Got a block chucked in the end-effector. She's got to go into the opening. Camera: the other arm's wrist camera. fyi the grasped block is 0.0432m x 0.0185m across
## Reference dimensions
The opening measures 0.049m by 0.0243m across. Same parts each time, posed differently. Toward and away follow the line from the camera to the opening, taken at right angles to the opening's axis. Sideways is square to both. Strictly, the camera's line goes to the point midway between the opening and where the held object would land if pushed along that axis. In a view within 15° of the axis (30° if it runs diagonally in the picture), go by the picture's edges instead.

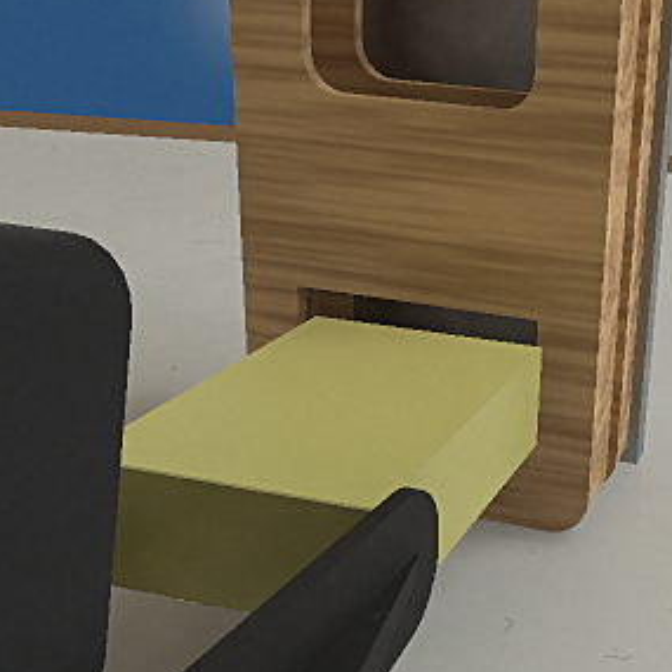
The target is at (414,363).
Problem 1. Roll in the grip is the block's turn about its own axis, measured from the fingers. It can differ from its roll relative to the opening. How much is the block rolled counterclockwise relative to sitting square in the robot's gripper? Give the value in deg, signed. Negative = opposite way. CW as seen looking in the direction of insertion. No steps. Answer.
0.0
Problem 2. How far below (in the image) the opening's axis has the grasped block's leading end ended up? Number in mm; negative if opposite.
-1.5
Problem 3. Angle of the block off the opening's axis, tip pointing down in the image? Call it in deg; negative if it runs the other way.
2.0
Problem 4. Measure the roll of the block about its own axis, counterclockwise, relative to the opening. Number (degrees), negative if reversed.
0.0
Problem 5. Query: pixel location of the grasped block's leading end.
(425,379)

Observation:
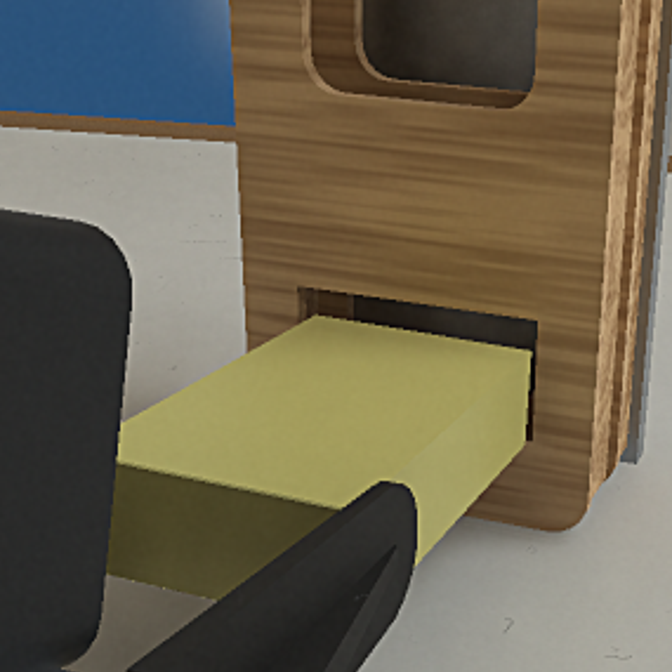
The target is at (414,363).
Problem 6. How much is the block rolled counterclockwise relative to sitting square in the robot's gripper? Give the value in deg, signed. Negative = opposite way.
-1.0
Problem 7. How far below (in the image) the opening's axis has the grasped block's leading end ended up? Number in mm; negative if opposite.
1.1
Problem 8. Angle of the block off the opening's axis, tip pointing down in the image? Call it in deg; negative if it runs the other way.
1.4
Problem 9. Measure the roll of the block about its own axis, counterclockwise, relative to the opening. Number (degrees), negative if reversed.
-1.0
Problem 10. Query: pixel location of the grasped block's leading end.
(420,379)

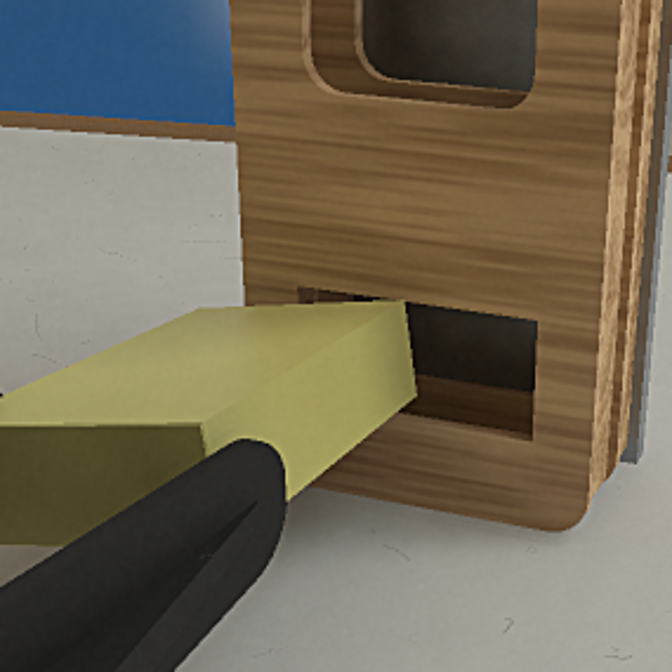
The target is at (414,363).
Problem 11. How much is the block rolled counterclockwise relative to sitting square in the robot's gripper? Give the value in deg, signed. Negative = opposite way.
9.6
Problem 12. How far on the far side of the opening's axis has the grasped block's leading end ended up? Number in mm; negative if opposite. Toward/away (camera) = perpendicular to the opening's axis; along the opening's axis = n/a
14.6
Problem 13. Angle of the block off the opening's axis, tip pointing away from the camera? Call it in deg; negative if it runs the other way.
3.7
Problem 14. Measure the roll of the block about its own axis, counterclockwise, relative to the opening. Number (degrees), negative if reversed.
9.4
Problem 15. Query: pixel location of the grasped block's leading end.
(307,350)

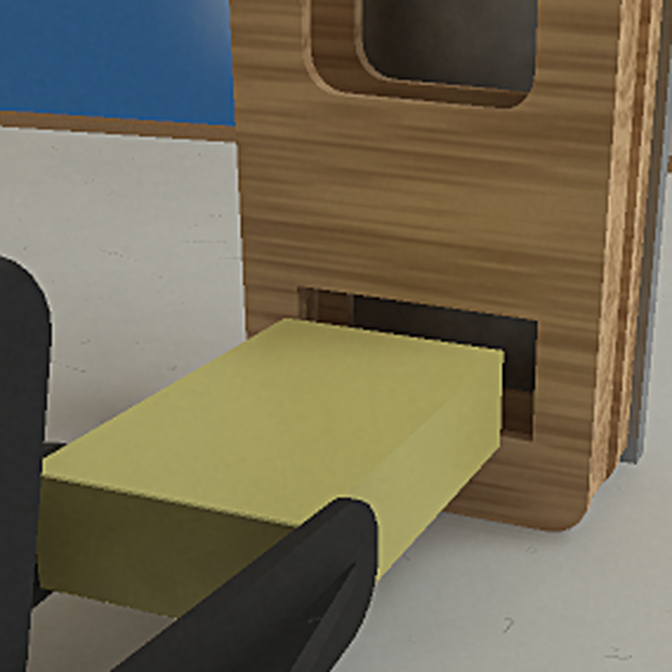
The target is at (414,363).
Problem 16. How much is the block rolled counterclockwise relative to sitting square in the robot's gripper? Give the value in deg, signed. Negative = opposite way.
0.0
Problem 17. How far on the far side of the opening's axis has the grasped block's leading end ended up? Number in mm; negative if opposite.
0.0
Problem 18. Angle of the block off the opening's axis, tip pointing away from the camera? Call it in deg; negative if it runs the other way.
0.0
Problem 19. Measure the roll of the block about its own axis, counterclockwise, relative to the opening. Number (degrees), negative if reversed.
0.0
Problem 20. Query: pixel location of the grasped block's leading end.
(392,380)

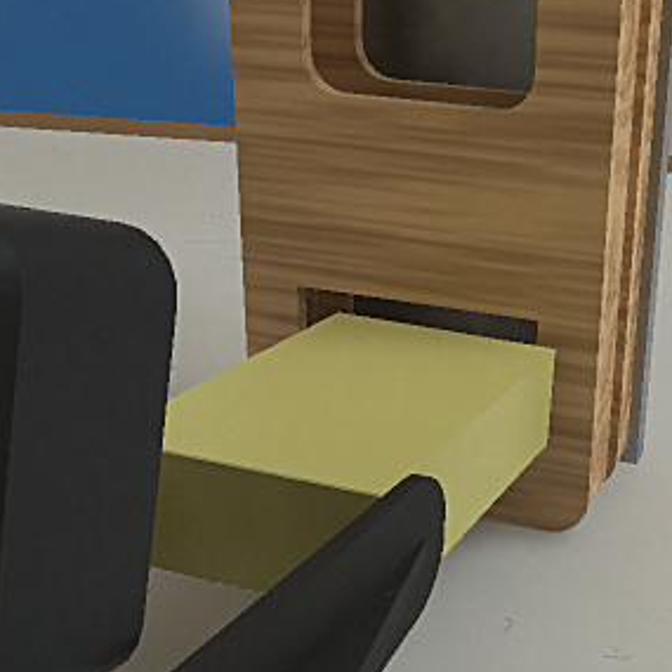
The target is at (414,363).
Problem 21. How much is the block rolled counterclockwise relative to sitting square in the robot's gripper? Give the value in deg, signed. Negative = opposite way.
0.0
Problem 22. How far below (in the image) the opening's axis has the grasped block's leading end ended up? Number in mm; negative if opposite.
0.4
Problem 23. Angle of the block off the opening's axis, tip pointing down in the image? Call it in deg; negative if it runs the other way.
2.8
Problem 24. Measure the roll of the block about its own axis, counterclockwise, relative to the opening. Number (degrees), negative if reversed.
-1.1
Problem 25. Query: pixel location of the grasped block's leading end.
(442,377)

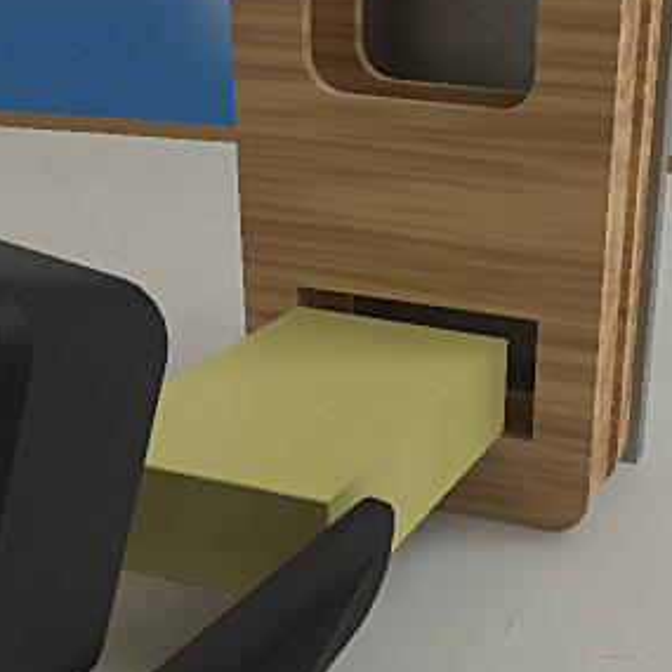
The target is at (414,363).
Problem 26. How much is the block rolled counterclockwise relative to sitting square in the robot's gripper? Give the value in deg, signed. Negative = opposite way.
8.0
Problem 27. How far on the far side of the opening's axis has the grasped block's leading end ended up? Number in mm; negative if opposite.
2.8
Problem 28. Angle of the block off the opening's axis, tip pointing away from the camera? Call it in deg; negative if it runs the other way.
0.0
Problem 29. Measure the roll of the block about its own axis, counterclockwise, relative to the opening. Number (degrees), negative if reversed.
-0.5
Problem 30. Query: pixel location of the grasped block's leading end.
(400,367)

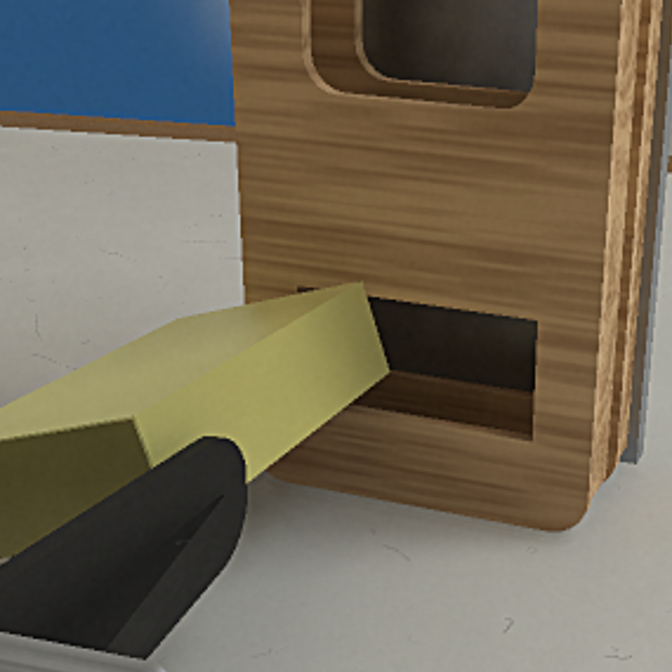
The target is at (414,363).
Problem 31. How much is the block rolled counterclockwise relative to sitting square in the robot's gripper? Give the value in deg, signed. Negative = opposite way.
18.0
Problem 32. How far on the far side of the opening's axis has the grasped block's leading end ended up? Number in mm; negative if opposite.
22.1
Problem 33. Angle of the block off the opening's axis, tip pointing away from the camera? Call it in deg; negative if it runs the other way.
0.0
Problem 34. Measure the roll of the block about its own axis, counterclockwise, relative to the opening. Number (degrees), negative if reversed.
18.1
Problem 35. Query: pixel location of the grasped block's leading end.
(282,344)

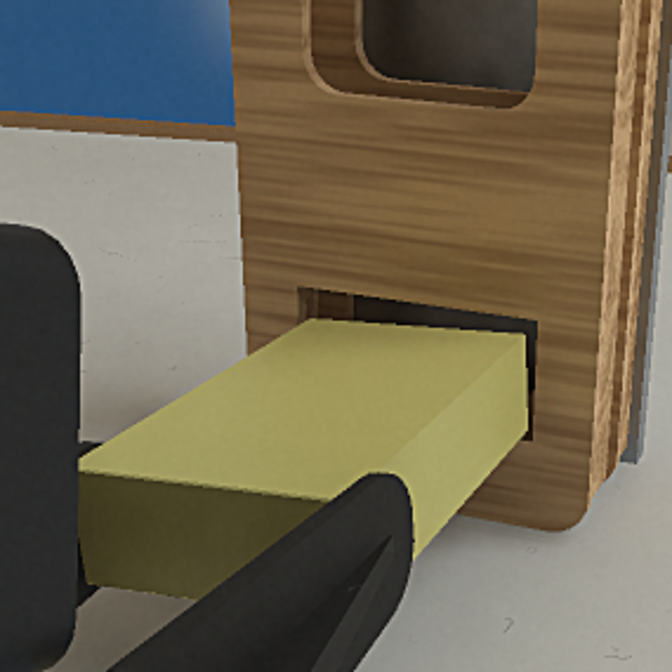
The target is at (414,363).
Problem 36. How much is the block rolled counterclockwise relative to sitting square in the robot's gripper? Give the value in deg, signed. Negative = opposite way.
-0.2
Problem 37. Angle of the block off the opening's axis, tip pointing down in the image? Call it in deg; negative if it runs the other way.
0.0
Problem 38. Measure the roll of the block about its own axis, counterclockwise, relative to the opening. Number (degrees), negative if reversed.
4.2
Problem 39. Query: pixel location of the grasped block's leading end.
(418,372)
